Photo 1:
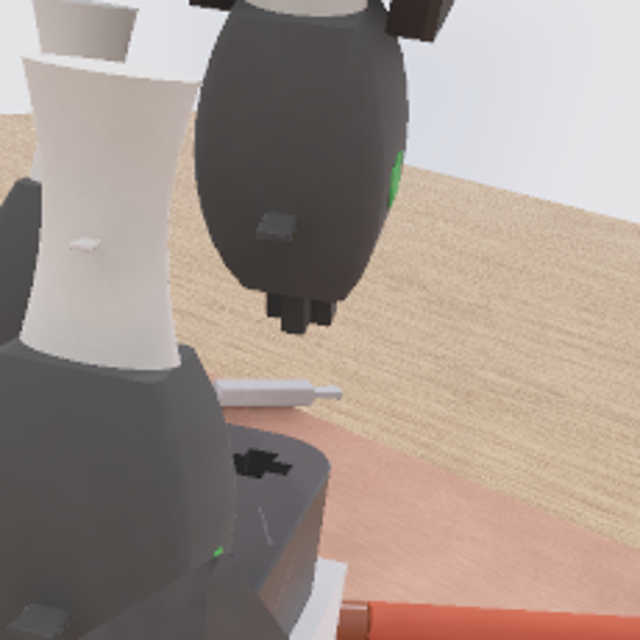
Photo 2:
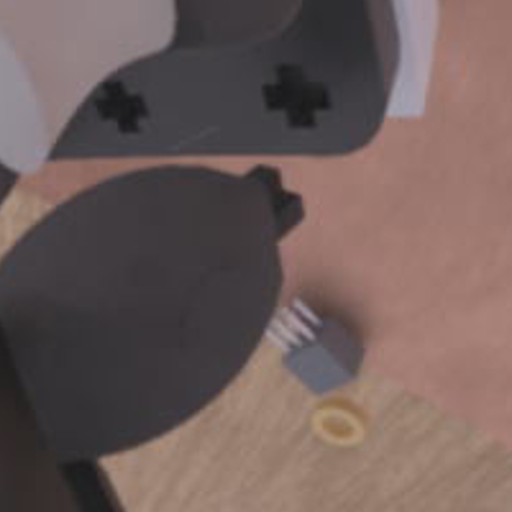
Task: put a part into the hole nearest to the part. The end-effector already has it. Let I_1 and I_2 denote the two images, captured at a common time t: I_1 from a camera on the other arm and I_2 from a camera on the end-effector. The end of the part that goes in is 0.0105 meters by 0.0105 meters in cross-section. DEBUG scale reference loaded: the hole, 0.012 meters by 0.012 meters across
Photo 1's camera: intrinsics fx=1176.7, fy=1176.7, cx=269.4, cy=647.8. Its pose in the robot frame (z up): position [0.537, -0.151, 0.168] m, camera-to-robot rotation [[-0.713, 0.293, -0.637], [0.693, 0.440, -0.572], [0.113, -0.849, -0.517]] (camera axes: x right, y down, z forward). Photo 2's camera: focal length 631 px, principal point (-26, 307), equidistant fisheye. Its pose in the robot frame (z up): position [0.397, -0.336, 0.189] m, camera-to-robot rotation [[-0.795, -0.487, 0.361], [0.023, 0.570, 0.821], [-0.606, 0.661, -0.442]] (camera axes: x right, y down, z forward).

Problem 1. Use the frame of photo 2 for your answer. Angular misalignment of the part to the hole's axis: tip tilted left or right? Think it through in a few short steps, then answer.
Tip at (276, 196)
30 mm back along its center line: (122, 314)
If it were straight, that would be at (192, 344)
The difference has a component of 77.1 px left
At about 8.39 px/mm, that's 77.1 / 8.39 = 9.2 mm
Its back end leans asin(9.2 / 30) = 18° that way, so its tip points right
Final answer: Right

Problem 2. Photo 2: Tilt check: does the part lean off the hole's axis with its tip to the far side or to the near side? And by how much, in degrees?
11° to the near side

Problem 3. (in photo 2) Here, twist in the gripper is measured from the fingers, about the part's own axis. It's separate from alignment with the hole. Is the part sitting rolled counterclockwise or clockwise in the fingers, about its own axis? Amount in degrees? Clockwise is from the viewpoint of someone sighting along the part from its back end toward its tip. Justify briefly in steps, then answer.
Across its tip, its midline runs from (270, 166) to (282, 226)
Square in the fingers, that would run from (266, 165) to (285, 227)
So it's rolled about 8° clockwise
Final answer: 8° clockwise

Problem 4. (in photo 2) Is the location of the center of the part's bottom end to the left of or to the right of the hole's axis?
Right
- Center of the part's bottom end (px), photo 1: (301, 315)
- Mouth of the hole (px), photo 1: (255, 463)
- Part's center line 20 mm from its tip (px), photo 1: (302, 198)
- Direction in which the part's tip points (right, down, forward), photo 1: [0.01, 0.63, 0.78]
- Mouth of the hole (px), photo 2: (296, 96)
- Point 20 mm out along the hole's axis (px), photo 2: (261, 155)
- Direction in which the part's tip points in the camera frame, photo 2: [0.82, -0.55, 0.16]
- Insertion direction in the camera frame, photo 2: [0.61, -0.66, 0.44]
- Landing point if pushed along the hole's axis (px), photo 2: (317, 117)
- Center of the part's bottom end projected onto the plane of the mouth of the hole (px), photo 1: (282, 461)

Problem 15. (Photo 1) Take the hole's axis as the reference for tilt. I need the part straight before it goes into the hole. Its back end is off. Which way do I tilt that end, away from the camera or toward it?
Away from the camera.

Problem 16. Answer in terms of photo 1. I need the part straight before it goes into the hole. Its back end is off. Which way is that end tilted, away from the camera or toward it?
Toward the camera.
